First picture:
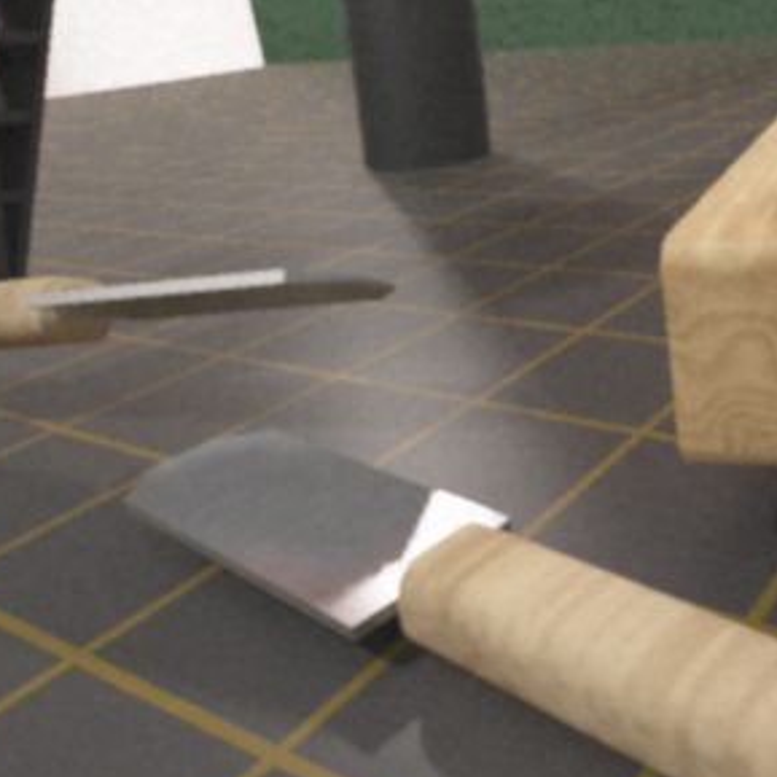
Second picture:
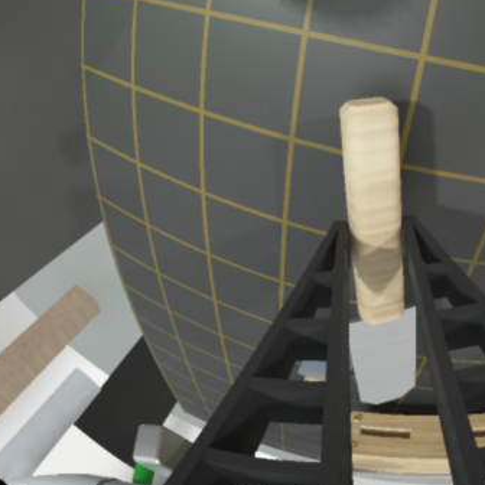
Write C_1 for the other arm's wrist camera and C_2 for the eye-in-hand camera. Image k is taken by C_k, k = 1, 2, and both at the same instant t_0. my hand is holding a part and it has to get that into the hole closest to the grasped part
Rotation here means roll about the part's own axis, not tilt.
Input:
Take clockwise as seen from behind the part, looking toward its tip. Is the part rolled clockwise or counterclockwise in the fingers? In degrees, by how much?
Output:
16° counterclockwise
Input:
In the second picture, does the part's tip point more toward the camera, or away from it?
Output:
Away
